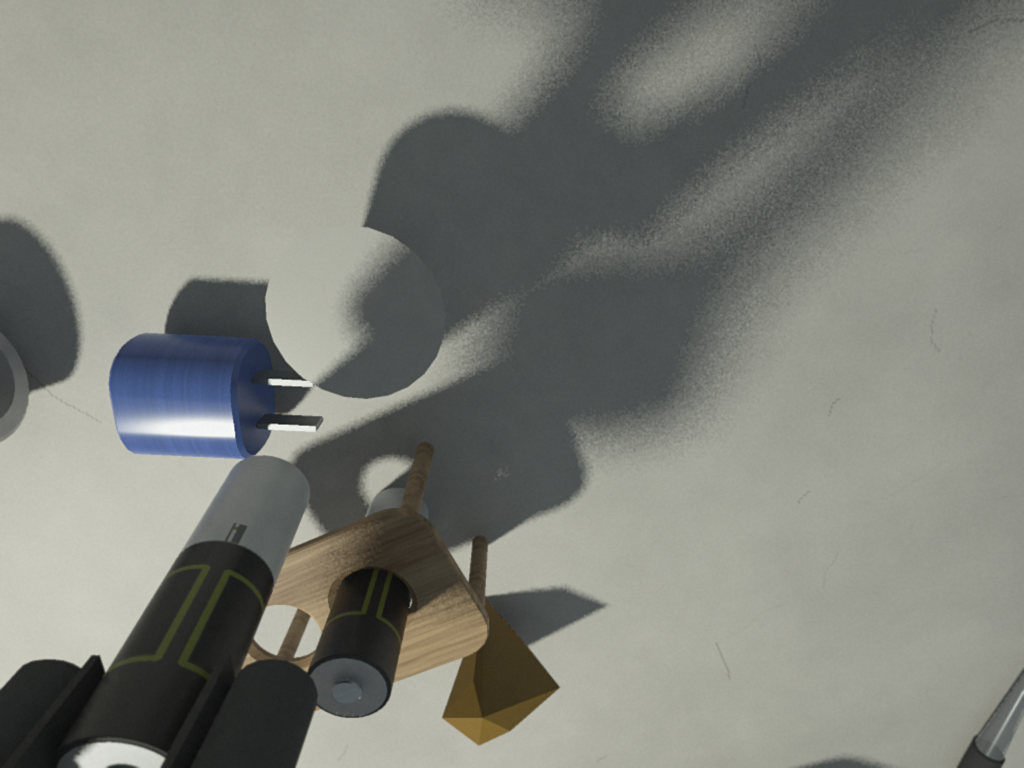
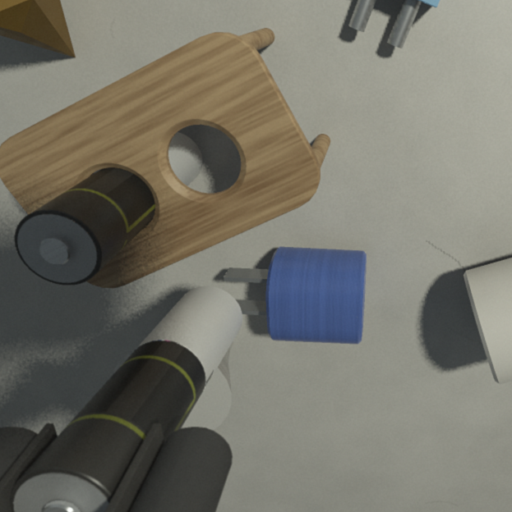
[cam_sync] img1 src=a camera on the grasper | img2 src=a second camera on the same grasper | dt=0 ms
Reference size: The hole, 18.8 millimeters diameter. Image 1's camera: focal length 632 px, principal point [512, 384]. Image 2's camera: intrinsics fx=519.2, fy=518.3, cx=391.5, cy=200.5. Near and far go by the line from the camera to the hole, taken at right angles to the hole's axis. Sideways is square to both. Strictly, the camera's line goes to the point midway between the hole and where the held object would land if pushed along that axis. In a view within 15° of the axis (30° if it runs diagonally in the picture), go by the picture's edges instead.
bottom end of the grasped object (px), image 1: [269, 487]
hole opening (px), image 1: [283, 637]
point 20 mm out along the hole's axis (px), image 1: [253, 704]
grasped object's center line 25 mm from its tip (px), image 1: [229, 567]
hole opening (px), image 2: [202, 162]
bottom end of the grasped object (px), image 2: [210, 314]
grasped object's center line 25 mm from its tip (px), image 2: [172, 367]
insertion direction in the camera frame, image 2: [0.00, -0.38, 0.93]
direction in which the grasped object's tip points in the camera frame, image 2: [0.03, -0.29, 0.96]
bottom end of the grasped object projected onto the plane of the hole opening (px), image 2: [211, 312]
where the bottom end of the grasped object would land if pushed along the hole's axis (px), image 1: [271, 485]
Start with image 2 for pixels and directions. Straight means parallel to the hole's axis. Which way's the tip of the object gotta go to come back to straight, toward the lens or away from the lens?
Toward
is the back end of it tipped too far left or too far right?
left
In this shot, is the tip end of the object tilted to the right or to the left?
It's tilted to the right.
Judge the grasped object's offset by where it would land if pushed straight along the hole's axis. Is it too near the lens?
No
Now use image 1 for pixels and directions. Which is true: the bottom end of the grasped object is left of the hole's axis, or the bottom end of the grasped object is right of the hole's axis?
left
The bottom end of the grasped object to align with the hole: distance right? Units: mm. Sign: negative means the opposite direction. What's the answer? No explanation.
19.4
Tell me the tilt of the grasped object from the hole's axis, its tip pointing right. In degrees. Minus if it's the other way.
-4
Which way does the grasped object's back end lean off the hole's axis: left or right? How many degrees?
right, 4°
